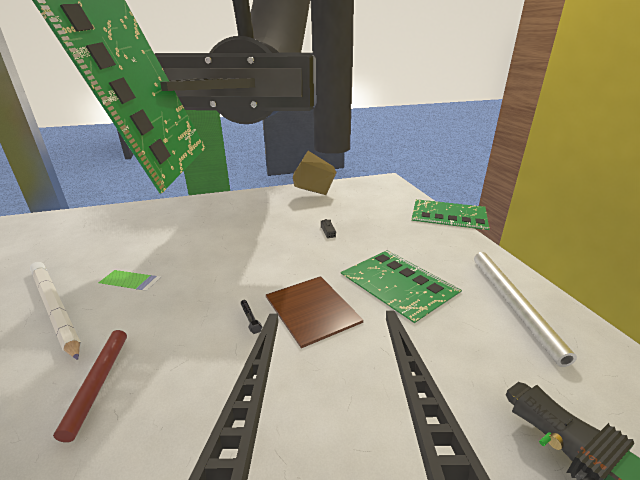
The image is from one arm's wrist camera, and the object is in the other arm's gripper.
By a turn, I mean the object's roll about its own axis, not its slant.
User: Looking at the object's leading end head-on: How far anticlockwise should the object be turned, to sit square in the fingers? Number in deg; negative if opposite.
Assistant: -19
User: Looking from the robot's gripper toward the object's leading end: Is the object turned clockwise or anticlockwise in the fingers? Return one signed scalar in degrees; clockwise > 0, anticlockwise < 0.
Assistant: +19
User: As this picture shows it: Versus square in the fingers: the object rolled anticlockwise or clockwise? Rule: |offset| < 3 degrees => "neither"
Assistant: anticlockwise
